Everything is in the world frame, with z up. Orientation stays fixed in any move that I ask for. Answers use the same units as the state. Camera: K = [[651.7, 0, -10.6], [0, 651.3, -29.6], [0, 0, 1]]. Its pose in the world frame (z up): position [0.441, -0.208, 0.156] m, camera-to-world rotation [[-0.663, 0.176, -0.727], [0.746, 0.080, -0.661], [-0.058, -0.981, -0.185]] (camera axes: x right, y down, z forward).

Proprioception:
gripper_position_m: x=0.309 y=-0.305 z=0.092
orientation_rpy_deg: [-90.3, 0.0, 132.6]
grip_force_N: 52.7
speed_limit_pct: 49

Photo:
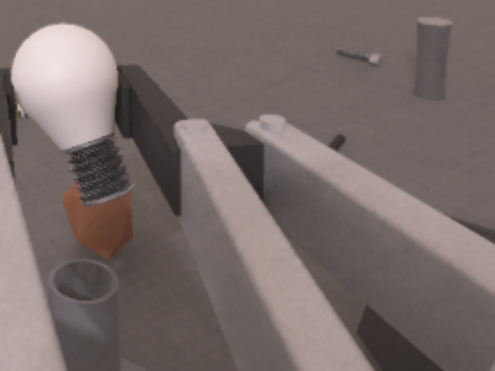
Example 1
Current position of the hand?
x=0.309 y=-0.305 z=0.092
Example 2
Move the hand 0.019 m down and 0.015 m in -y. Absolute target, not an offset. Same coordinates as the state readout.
x=0.309 y=-0.320 z=0.073
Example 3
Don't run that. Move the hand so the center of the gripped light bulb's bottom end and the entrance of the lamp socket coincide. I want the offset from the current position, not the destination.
x=0.002 y=-0.007 z=-0.025
